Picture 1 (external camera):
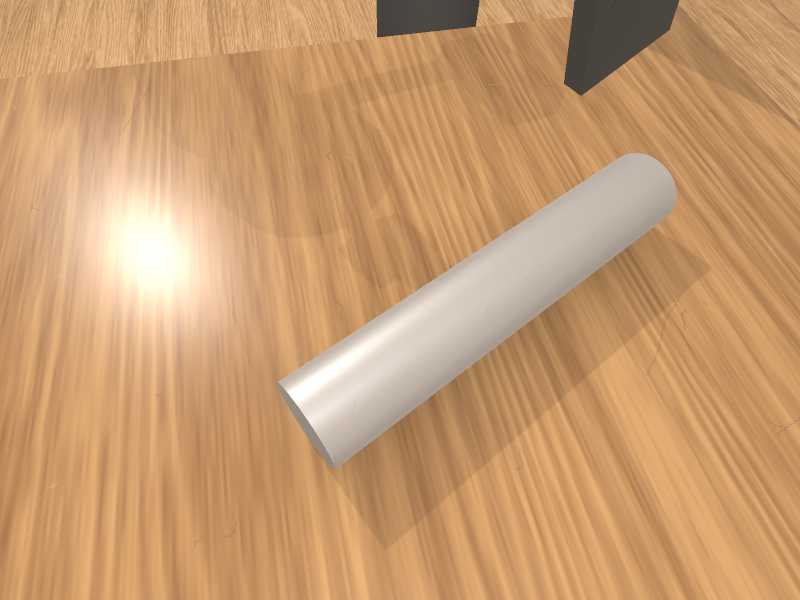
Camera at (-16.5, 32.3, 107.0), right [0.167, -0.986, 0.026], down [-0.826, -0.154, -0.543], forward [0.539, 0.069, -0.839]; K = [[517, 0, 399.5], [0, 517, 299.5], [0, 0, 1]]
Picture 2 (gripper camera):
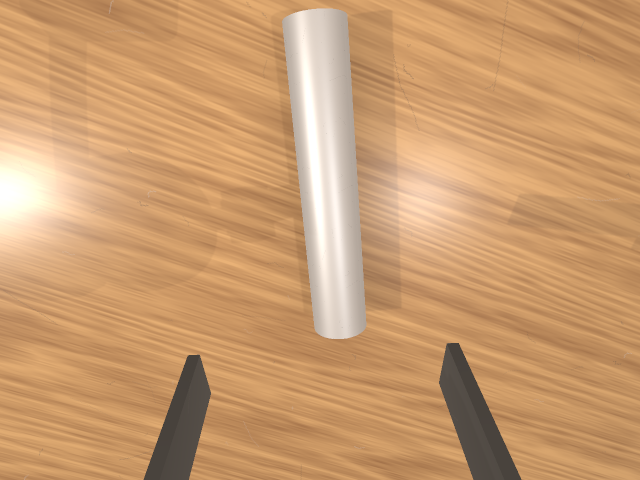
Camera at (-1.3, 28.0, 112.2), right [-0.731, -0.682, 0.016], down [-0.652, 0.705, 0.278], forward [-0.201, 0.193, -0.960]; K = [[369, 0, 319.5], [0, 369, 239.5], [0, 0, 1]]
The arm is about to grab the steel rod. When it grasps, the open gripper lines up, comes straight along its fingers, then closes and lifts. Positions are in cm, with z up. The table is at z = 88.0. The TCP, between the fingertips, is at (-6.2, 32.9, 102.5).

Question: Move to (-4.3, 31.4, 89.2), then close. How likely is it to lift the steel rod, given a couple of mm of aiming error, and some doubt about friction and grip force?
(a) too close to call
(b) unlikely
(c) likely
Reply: a

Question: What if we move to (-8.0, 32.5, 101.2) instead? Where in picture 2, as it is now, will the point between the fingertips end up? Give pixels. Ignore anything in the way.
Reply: (369, 370)

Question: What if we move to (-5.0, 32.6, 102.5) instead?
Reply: (302, 338)
